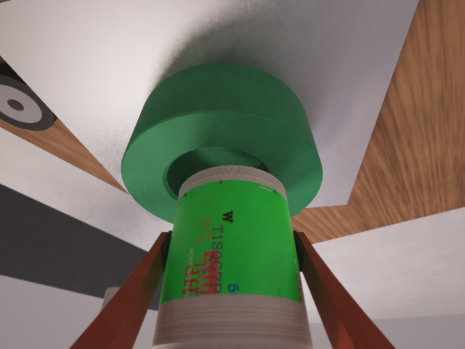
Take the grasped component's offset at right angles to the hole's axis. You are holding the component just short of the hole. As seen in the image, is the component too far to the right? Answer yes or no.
Yes

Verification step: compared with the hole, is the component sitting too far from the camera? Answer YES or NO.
NO

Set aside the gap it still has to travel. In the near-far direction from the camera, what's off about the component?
It's too near the camera.

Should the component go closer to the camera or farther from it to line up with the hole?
Farther
